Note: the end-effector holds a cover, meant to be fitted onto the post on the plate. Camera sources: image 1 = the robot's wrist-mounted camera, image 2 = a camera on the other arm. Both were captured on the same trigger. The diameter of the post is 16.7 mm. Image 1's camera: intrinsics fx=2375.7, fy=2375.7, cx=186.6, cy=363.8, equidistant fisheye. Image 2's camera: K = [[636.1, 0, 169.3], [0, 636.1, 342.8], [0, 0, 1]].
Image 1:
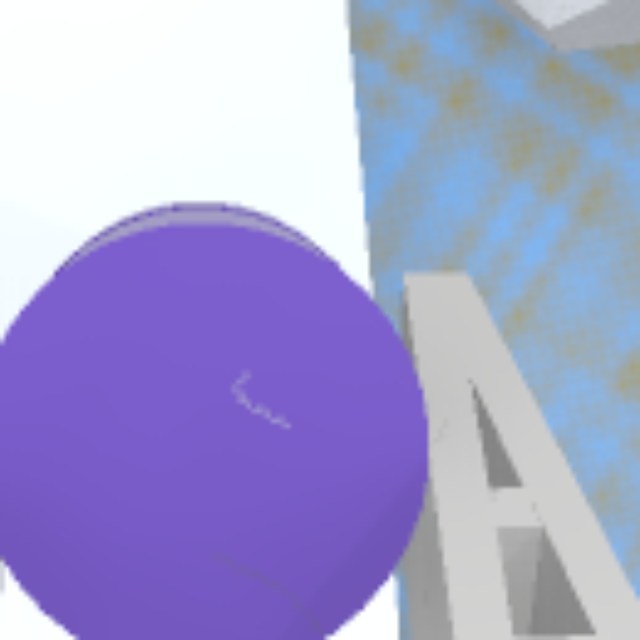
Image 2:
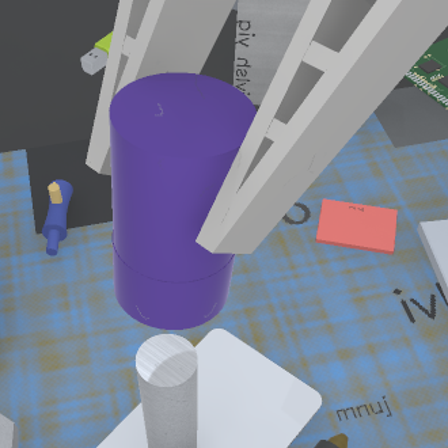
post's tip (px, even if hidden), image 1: (202, 350)
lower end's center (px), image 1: (199, 376)
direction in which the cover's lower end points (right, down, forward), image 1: [0.00, -0.09, 1.00]
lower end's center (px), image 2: (171, 286)
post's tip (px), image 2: (166, 359)
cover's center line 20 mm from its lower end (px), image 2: (175, 219)
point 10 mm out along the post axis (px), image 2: (165, 339)
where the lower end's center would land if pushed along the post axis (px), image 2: (174, 353)
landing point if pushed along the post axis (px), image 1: (199, 382)
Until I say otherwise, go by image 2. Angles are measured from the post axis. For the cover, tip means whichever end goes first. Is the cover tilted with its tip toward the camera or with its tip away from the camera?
It's tilted 5° with its tip toward the camera.
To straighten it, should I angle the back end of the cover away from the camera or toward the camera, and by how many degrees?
Toward the camera, 5 degrees
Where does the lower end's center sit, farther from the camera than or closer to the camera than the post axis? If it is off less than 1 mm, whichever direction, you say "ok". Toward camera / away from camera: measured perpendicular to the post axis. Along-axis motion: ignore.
farther
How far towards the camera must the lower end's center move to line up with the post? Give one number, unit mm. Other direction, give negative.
2
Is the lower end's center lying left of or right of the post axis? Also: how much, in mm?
2 mm right
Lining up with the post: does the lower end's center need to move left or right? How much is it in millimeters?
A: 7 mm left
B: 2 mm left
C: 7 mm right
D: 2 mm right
B
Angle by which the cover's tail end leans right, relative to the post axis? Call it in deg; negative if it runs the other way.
5
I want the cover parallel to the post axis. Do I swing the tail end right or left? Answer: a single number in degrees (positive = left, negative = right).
5
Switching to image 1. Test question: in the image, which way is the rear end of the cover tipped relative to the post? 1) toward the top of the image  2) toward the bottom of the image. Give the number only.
2
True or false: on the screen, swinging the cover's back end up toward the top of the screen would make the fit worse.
False
